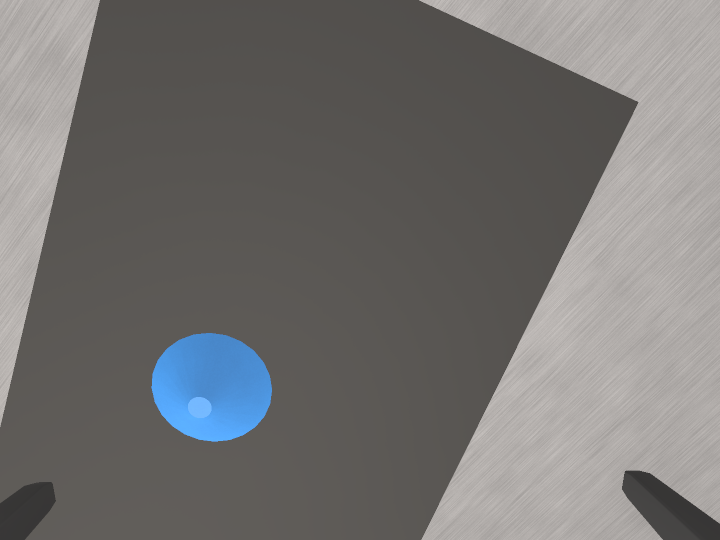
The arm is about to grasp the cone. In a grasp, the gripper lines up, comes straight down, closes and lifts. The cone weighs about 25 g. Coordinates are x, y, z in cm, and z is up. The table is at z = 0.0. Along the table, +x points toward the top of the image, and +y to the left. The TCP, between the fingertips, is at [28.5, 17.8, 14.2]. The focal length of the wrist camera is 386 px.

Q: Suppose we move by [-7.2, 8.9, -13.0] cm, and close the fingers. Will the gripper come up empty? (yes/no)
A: yes

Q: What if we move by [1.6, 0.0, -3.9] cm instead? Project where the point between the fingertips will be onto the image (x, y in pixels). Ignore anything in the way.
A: [345, 330]

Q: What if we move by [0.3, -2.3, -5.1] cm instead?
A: [420, 355]

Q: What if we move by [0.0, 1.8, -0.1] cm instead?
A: [251, 486]
